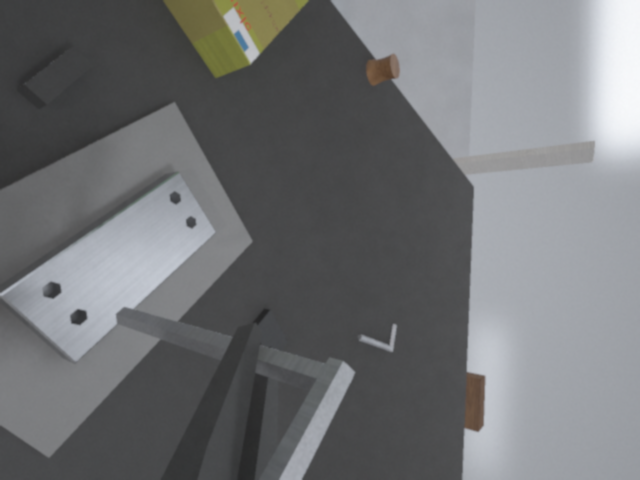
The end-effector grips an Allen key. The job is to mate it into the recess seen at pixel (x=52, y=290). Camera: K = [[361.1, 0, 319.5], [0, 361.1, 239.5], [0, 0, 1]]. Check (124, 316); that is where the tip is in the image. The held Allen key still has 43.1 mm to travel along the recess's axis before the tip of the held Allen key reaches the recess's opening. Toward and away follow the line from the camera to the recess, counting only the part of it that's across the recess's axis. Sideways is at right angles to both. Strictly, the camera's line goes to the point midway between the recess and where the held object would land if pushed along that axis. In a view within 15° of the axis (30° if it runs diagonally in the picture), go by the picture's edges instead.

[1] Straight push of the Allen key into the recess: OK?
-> No. Shift the Allen key 3 mm toward the top of the picture and 6 mm to the near side. Then slide it straight in.
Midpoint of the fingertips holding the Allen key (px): (259, 340)
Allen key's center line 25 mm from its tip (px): (169, 330)
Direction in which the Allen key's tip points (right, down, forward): [-0.80, -0.03, 0.59]
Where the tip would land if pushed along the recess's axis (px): (66, 302)
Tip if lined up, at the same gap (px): (108, 301)
